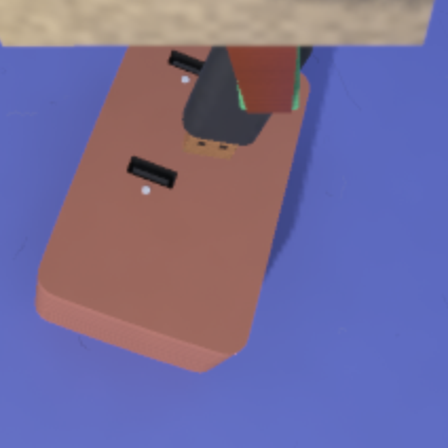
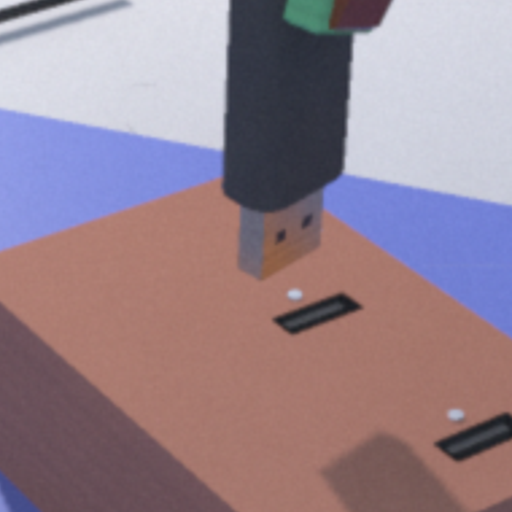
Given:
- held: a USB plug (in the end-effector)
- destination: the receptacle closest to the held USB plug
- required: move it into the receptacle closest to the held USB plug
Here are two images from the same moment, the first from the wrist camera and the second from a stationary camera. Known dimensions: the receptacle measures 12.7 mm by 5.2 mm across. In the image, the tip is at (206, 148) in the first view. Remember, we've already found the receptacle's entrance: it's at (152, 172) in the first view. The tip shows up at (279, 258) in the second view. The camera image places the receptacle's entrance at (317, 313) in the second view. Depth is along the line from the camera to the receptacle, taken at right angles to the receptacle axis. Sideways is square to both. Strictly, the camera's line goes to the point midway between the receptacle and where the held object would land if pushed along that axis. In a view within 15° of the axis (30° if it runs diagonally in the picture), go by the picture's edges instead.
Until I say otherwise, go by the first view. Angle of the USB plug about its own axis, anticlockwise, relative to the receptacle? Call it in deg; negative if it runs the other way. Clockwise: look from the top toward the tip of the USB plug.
12.8

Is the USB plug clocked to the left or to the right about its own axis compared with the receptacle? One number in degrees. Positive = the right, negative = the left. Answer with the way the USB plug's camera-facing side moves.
12.8

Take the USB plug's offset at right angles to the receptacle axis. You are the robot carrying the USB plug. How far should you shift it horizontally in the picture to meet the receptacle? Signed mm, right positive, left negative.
-9.4 mm

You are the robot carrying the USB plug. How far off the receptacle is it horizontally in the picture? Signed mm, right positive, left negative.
+9.4 mm

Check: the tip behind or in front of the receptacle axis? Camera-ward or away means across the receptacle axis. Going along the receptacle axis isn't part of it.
Behind

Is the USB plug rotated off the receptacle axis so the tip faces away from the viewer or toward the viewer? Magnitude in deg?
2.7 deg toward

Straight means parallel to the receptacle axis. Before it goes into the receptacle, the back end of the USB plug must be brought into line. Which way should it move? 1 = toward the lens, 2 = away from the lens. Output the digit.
1

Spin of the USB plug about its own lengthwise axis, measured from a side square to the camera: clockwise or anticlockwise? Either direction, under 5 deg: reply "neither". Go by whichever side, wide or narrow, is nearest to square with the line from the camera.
Anticlockwise
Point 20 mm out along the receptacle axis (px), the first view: (167, 138)
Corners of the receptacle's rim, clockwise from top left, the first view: (132, 154), (178, 172), (172, 189), (125, 172)
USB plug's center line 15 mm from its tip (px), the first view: (223, 117)
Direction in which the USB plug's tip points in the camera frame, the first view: [-0.35, 0.54, 0.77]
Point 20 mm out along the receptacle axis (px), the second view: (321, 188)
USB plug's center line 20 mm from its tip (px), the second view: (286, 128)
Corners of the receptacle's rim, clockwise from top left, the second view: (269, 318), (342, 291), (365, 308), (291, 336)
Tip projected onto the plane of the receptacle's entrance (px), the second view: (277, 350)
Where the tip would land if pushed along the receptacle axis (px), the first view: (193, 171)

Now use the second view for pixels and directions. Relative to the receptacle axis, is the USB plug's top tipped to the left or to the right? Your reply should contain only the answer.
Right
